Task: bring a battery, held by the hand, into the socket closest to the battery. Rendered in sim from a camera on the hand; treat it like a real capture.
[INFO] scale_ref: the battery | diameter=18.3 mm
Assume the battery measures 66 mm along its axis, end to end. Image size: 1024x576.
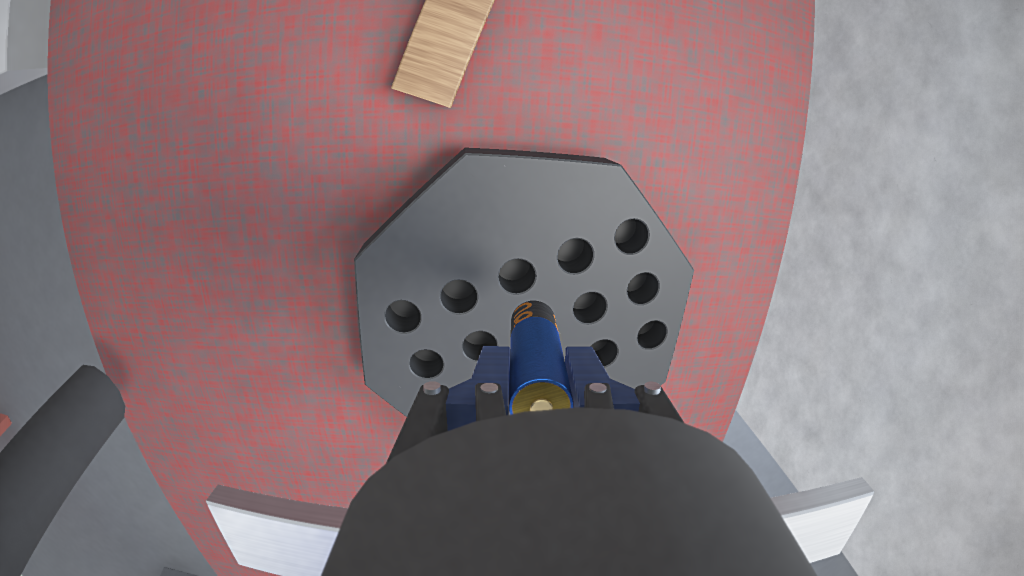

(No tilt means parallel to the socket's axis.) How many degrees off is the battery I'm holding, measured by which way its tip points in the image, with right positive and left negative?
5°

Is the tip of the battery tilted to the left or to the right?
The tip is tilted to the right.

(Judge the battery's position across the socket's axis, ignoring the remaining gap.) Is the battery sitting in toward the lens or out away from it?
in

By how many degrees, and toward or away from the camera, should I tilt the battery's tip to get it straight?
8 degrees, toward the camera.
